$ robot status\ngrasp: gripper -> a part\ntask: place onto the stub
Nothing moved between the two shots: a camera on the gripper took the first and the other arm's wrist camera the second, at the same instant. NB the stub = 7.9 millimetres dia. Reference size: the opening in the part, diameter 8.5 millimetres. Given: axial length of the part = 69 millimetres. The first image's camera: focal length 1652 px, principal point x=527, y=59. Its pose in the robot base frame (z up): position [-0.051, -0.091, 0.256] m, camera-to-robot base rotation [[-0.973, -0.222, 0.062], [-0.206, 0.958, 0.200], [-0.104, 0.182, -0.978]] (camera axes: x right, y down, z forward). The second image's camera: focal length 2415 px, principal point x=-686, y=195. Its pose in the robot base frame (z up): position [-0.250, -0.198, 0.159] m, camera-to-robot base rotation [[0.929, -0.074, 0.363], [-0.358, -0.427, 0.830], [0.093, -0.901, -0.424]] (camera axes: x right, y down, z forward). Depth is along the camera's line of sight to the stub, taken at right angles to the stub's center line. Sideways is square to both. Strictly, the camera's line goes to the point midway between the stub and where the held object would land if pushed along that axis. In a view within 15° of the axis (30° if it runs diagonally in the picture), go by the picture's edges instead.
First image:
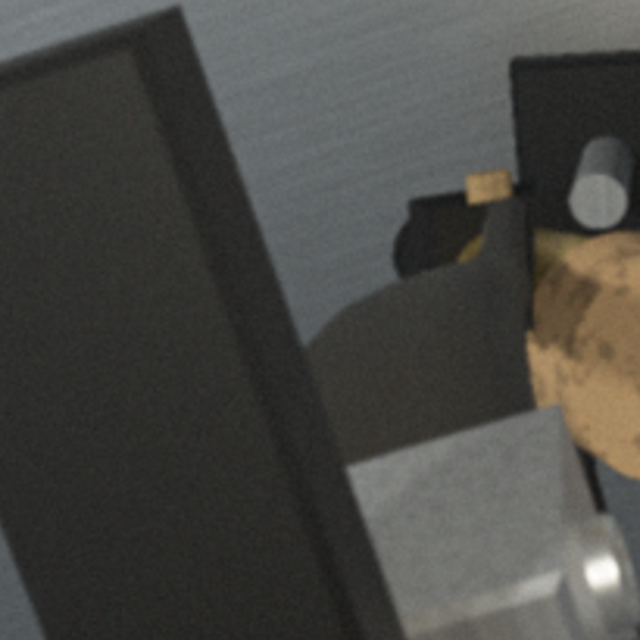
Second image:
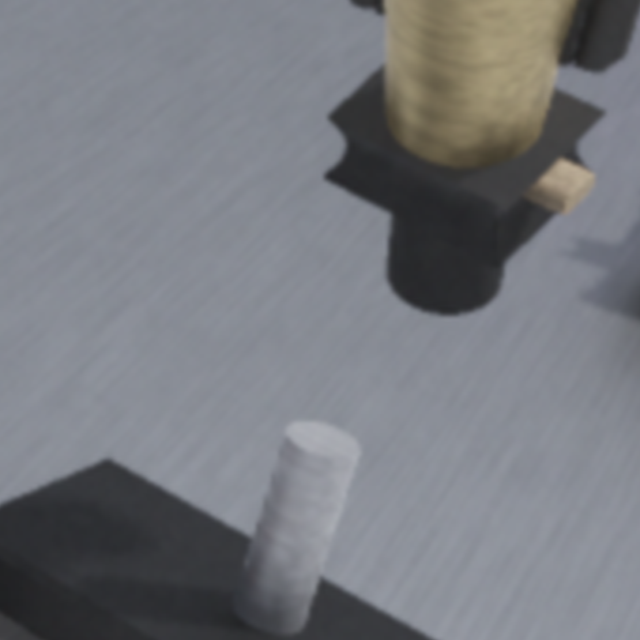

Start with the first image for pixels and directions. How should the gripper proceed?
Swing the part's back end 24° left and 18° farther from the camera, pivoting on its leading end. Shift the part 18 mm right and 11 mm closer to the camera. Then push it straight on.
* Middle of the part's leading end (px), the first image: x=435, y=251
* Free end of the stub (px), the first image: x=598, y=201
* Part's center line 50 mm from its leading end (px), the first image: x=591, y=326
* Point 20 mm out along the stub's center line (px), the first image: x=588, y=242
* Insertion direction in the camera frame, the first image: [0.10, -0.18, 0.98]
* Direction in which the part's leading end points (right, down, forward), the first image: [-0.38, -0.05, 0.92]
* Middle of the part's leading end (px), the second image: x=443, y=275
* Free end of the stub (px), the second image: x=322, y=439
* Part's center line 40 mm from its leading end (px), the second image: x=475, y=26
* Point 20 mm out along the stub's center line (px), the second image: x=373, y=279
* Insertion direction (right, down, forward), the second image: [-0.09, 0.90, 0.42]
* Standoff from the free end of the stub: 15 mm
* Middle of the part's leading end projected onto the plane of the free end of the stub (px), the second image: x=407, y=386
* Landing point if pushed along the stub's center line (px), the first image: x=451, y=221
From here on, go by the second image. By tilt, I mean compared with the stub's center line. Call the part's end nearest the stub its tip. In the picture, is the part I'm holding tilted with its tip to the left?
No
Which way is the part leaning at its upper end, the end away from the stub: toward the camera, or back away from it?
Toward the camera
